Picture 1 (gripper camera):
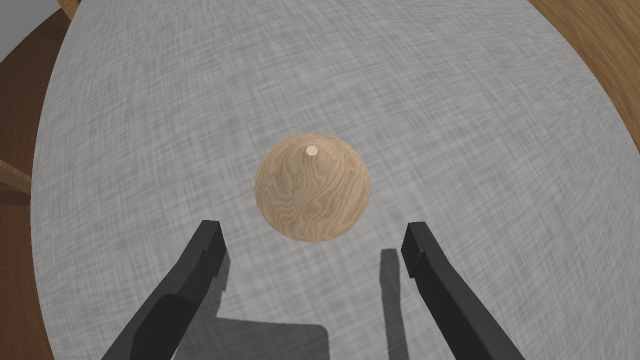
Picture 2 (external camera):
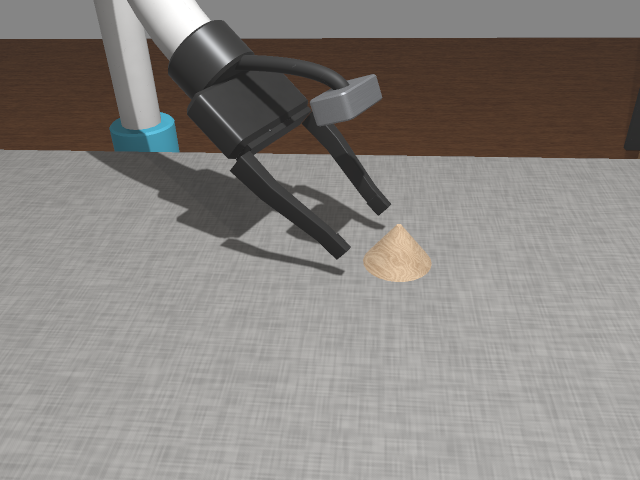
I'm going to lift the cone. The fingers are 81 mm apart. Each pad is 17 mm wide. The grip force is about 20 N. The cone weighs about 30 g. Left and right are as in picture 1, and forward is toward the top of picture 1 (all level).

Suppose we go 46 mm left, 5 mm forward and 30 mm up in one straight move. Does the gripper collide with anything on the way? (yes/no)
no
